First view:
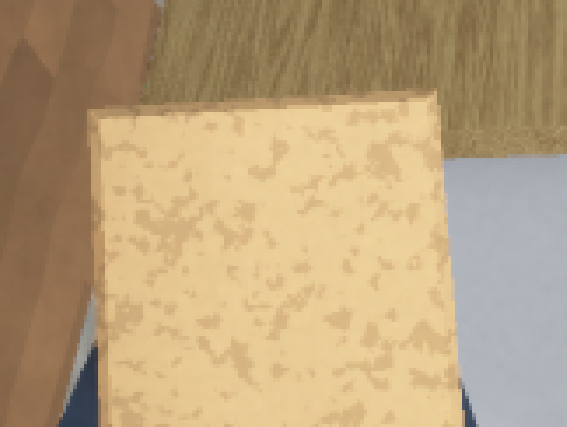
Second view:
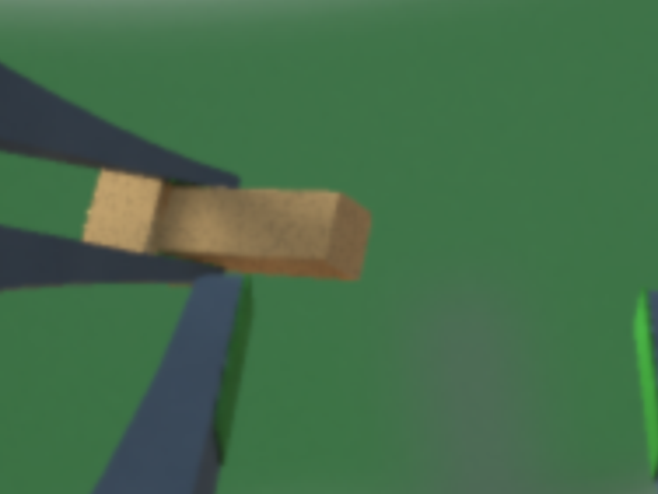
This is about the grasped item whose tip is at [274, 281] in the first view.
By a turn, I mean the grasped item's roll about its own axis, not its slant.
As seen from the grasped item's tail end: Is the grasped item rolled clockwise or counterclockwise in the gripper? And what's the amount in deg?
Counterclockwise, 6°
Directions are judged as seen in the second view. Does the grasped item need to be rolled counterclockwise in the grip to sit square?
Yes
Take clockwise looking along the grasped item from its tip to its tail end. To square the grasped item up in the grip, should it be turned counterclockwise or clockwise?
Counterclockwise
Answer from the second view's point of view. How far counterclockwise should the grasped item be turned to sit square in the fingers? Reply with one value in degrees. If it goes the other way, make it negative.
6
